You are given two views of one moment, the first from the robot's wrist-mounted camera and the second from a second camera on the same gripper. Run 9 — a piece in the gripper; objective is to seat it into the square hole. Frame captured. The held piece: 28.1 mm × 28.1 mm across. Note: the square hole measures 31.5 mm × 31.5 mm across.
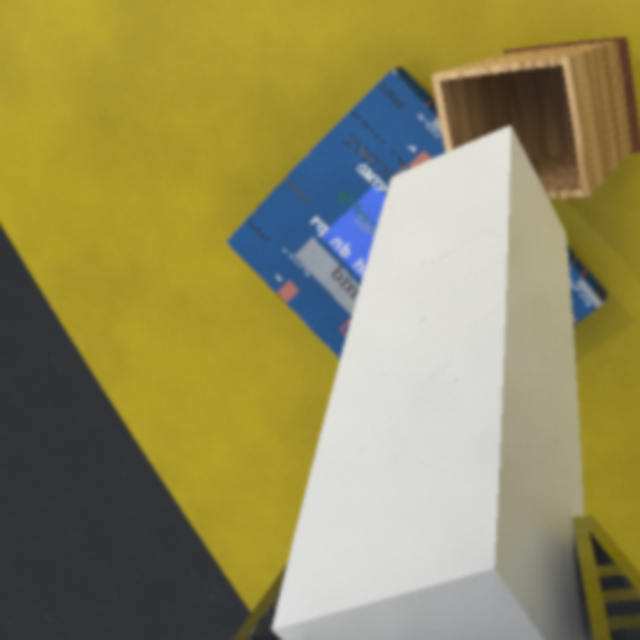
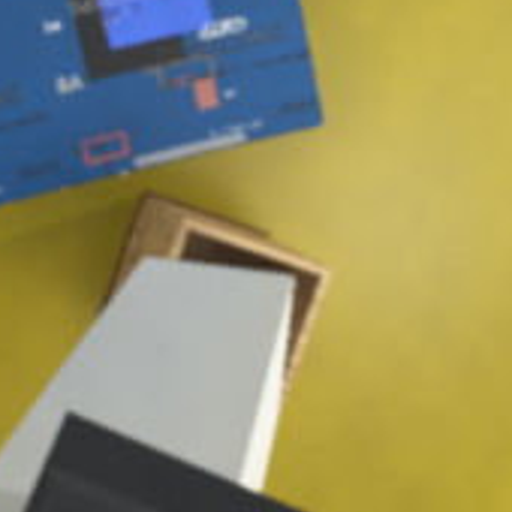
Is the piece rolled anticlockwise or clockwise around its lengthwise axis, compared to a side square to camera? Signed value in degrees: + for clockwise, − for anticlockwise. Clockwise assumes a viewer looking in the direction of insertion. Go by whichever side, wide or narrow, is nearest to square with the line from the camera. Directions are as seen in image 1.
-31
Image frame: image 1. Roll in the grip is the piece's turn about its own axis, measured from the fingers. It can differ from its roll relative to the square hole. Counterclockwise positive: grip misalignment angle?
+20°
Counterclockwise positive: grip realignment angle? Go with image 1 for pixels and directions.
-20°
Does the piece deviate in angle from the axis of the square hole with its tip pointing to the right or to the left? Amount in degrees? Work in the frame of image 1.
15° left
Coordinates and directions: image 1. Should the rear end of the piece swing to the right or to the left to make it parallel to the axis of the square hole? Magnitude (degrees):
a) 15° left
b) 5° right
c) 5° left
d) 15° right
a
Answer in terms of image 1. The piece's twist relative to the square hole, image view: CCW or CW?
CCW
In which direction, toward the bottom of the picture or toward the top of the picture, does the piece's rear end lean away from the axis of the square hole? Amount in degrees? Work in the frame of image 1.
11° down
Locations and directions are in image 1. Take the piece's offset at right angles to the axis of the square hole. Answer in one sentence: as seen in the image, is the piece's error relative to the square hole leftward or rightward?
Its error is rightward.
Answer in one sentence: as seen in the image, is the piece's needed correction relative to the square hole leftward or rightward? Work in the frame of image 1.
Its needed correction is leftward.
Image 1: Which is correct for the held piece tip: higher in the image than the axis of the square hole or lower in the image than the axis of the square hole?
lower
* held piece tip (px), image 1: (480, 204)
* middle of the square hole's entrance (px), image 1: (510, 133)
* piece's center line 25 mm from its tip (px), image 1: (475, 259)
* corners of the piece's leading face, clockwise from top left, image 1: (391, 177), (510, 125), (565, 232), (452, 276)
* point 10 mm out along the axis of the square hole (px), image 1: (499, 140)
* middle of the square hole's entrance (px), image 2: (232, 320)
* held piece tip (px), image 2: (211, 337)
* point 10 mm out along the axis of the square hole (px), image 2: (240, 328)
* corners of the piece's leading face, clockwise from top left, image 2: (144, 256), (294, 275), (277, 415), (133, 396)
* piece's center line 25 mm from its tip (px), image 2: (191, 383)
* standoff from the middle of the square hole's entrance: 33 mm
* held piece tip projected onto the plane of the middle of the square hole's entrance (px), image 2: (185, 308)
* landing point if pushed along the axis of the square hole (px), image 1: (520, 174)
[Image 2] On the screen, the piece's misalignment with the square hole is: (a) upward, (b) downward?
(a) upward
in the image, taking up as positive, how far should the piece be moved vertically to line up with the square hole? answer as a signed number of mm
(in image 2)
-3 mm
